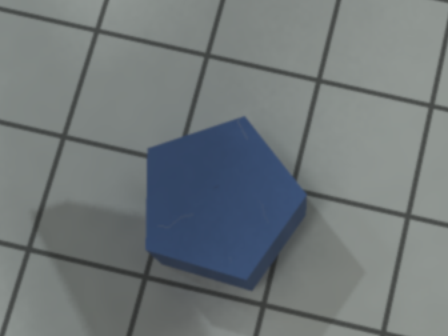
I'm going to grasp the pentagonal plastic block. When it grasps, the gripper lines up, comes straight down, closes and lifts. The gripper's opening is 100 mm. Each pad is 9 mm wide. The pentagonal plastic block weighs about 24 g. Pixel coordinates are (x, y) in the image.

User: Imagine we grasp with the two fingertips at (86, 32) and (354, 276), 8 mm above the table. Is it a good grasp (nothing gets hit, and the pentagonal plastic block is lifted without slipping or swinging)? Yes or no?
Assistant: Yes
